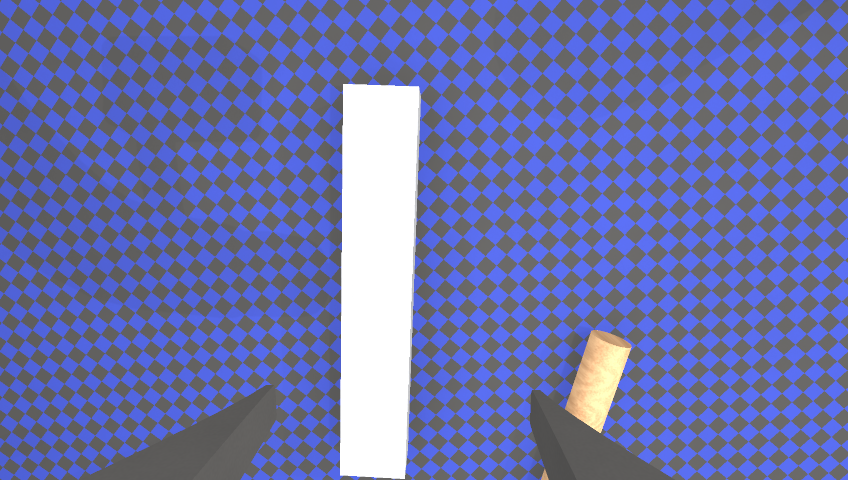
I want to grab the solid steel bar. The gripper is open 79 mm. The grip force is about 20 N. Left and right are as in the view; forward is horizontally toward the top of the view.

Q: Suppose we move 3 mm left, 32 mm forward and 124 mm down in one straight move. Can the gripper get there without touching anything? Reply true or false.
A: false

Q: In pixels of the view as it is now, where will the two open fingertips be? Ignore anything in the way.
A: (348, 238) and (480, 239)

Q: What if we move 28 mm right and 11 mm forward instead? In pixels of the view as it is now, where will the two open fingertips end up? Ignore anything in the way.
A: (363, 370) and (624, 374)

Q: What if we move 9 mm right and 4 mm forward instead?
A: (304, 389) and (561, 394)

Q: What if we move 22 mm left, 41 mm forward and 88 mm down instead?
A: (296, 232) and (451, 233)

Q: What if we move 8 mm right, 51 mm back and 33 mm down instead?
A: (334, 471) and (527, 476)

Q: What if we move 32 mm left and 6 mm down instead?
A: (187, 389) and (426, 393)

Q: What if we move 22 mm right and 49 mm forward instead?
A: (340, 247) and (614, 249)

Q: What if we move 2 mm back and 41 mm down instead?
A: (314, 349) and (507, 352)
